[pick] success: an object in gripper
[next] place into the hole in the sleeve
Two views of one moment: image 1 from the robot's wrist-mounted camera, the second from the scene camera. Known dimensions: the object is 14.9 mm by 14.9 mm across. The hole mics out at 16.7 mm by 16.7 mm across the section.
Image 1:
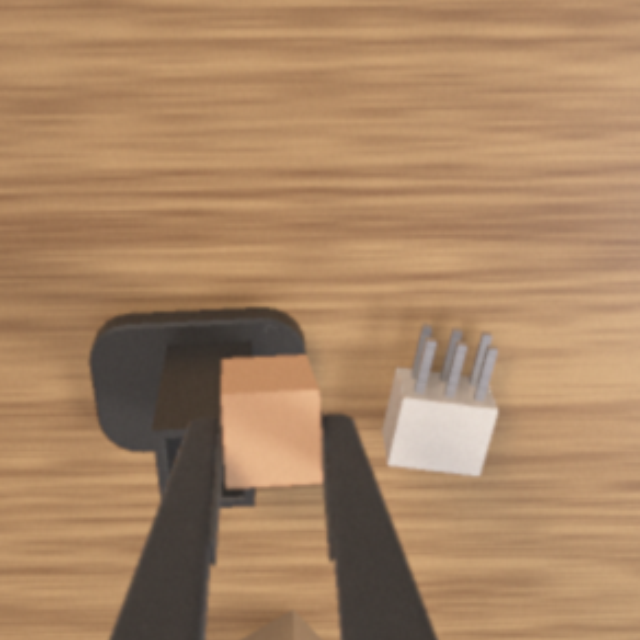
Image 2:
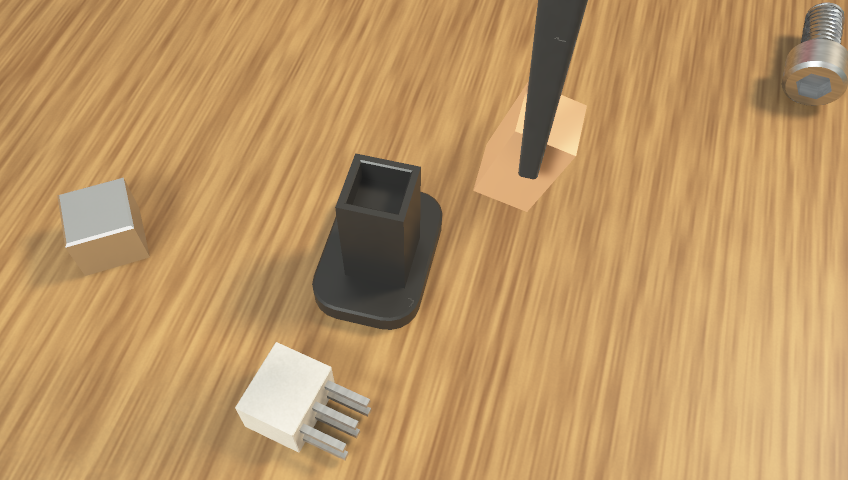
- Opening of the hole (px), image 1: x=204, y=469
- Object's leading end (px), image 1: x=266, y=398
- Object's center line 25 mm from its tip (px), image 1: x=271, y=434
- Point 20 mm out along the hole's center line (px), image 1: x=199, y=521
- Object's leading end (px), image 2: x=506, y=177
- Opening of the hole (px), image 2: x=378, y=186
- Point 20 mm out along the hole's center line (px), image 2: x=376, y=146
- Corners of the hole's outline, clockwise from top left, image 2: x=360, y=161, x=410, y=171, x=397, y=213, x=345, y=202
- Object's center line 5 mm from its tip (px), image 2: x=513, y=168
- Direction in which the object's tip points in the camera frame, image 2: [-0.27, 0.41, 0.87]
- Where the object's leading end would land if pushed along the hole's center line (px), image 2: x=493, y=256
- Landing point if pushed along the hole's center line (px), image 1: x=266, y=306
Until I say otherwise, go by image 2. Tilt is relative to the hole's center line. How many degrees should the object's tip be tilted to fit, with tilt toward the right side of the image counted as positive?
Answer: 15°
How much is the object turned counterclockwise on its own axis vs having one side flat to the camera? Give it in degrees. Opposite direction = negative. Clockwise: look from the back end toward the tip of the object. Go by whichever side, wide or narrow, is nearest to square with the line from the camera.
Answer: +18
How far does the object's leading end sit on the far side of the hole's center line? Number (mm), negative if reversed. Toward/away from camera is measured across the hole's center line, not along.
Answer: -24.1
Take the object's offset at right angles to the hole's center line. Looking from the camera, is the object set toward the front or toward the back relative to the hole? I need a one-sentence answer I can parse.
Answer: It is set toward the front.
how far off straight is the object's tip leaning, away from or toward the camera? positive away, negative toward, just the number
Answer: +6°
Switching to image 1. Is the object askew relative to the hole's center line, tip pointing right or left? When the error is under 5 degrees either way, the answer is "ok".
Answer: ok
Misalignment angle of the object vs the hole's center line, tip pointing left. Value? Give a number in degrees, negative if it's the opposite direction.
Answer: +1
